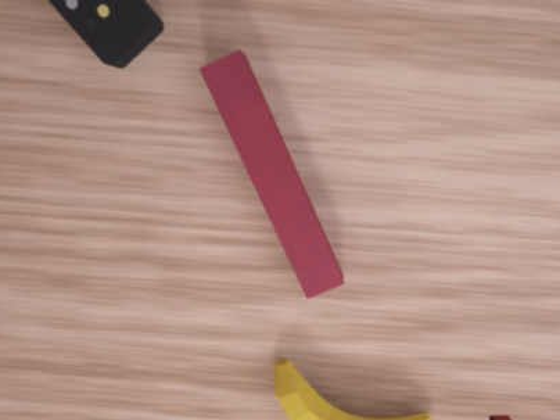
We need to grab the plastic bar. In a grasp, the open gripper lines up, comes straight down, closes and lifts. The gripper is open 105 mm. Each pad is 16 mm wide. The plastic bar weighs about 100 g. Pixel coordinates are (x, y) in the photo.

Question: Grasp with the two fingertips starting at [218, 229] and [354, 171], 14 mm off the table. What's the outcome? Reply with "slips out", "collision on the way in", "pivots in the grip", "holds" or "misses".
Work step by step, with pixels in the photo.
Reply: Way in: clear.
The fingers overlap it by 9 mm from their tips.
Width at the pads: 28 mm
Once gripped, the pads press on it head-on.
Weight: about 100 g
Center of mass: [277, 180], 15 mm horizontally from the middle of where it's gripped
The pads can hold that.
Answer: holds
